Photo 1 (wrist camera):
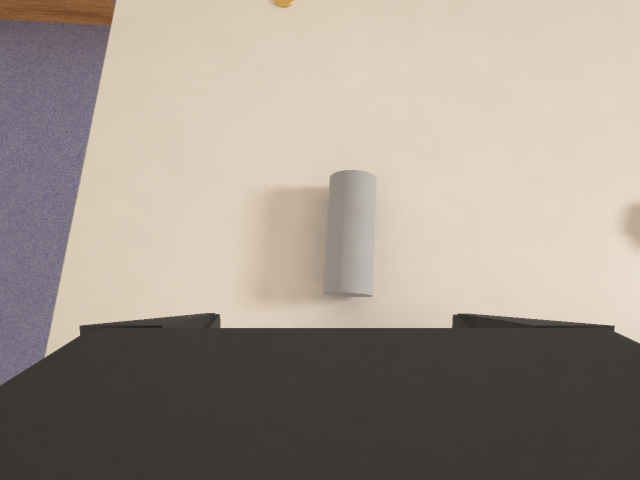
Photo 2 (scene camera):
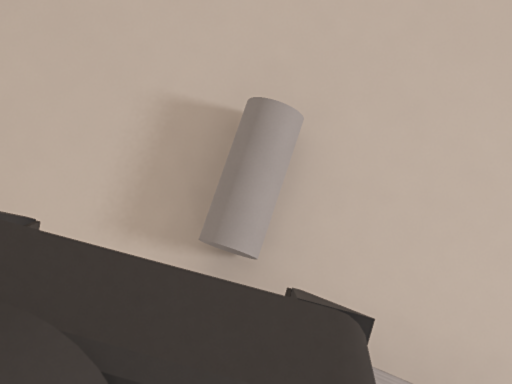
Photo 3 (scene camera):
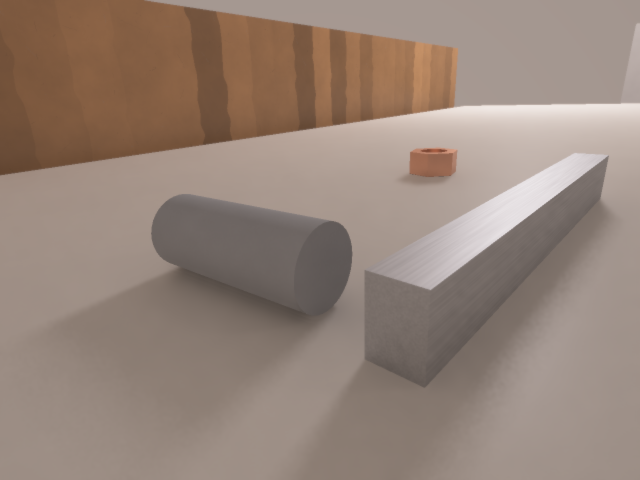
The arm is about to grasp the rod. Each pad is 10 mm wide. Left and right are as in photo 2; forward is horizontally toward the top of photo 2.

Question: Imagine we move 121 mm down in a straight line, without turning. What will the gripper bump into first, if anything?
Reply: The solid steel bar
